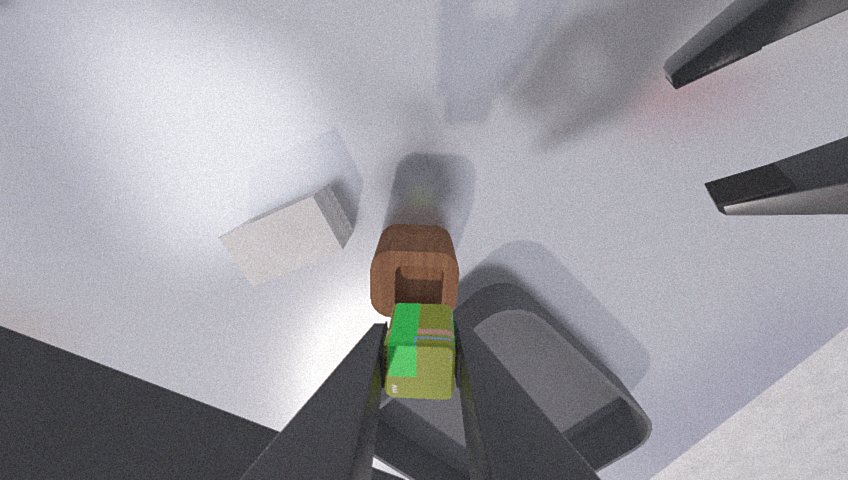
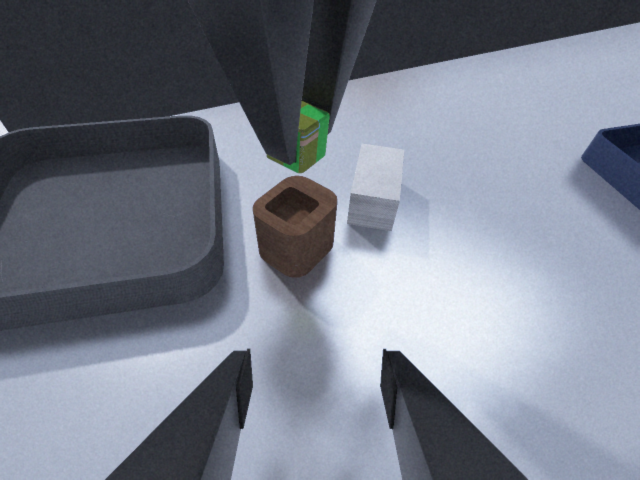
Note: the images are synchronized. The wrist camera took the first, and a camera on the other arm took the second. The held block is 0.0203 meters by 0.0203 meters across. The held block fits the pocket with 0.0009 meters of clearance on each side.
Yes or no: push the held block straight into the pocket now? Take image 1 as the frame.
No. Swing the held block's rear end 3 deg to the right, pivoting on its leading end. Turn it 3 deg clockwise, as seen from its rear end. Shift the held block 1.5 mm to the left and 4.5 mm away from the viewer. Then push it straight in.
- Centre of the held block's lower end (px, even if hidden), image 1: (422, 327)
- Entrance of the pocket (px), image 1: (418, 288)
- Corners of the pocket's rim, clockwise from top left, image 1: (395, 265), (444, 267), (441, 309), (394, 307)
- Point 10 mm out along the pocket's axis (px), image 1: (418, 300)
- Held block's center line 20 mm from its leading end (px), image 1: (419, 371)
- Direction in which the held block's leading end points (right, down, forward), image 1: [0.06, -0.33, 0.94]
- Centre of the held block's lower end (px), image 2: (296, 156)
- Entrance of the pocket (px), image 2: (292, 205)
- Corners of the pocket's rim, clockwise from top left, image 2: (262, 207), (289, 185), (321, 203), (294, 227)
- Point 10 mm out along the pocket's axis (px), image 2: (291, 190)
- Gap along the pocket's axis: 33.8 mm
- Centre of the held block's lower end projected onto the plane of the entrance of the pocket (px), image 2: (297, 210)
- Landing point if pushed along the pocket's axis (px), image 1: (422, 279)
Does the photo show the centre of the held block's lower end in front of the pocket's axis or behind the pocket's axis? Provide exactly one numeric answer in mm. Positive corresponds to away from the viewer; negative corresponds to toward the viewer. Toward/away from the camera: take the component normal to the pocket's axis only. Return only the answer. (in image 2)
-4.0
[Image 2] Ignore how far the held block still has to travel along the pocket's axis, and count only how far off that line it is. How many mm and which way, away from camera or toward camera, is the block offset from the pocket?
4.0 mm toward the camera.
